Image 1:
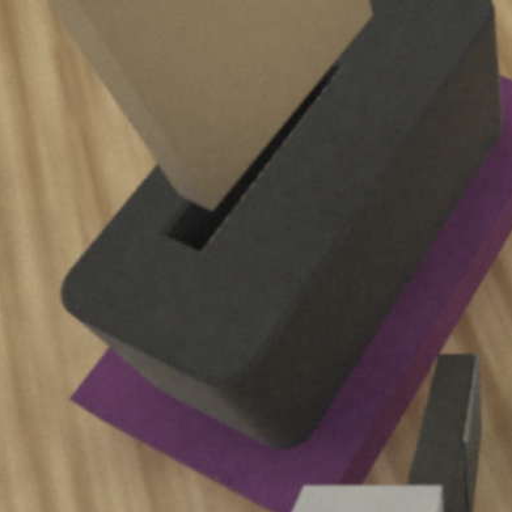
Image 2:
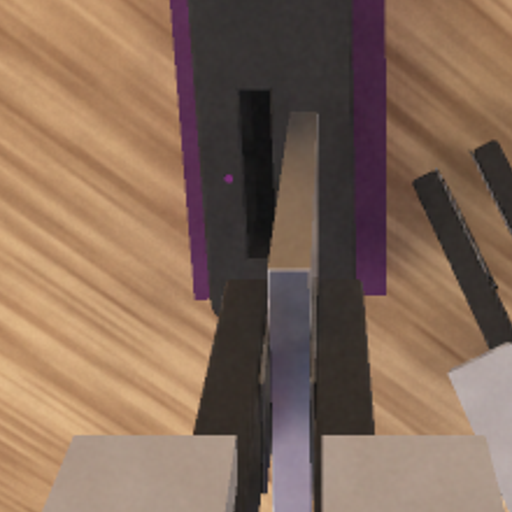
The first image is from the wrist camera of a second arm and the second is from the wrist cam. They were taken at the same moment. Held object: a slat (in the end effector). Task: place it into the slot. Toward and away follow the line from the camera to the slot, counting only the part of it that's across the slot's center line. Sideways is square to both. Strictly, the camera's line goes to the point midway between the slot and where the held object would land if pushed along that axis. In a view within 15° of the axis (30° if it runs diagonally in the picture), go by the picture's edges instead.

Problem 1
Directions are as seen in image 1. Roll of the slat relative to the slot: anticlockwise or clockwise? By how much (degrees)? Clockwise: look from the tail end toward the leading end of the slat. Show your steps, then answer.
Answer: Across its leading end, its midline runs from (196, 203) to (357, 9)
Matched to the slot, that would run from (199, 205) to (354, 8)
So it's rolled about 1° clockwise
Final answer: Clockwise, 1 degree

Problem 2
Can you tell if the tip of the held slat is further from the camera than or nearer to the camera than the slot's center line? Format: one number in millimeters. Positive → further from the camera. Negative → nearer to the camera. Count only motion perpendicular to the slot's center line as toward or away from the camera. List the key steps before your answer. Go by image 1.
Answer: Image 1: leading end at (281, 100), slot at (256, 145)
Image 2: leading end at (304, 202), slot at (258, 177)
Let g be the gap along the axis, d the offset away from image 1's camera, and s the offset to the right in image 1
s ≈ 6.5 mm
In image 1 it looks 4.3 mm out along the axis: 0.64 g + 0.76 d - 0.03 s = 4.3
In image 2 it looks 10.8 mm across the axis (right is positive): -0.92 d + 0.39 s = 10.8
Solving: g = 17.7 mm, d = -9.0 mm
Final answer: -9.0

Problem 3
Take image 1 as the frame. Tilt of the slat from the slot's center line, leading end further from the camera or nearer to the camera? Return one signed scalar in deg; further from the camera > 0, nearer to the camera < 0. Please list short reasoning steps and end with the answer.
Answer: If it were straight, the slat would be seen about 42° from end-on
It's seen about 43° from end-on
Its tail end leans 43 - 42 = 1° further from the camera, so its leading end points nearer to the camera
Final answer: -1
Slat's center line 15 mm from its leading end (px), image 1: (250, 25)
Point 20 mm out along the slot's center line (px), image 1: (214, 63)
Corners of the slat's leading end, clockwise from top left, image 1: (342, 3), (372, 15), (212, 211), (179, 195)
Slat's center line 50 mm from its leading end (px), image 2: (297, 299)
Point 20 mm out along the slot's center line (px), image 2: (252, 207)
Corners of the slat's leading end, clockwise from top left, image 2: (290, 111), (317, 111), (317, 287), (292, 287)
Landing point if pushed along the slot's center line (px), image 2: (305, 176)
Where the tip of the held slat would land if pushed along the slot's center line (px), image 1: (311, 169)

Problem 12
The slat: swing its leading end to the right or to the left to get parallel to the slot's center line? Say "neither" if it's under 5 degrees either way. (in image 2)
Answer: neither
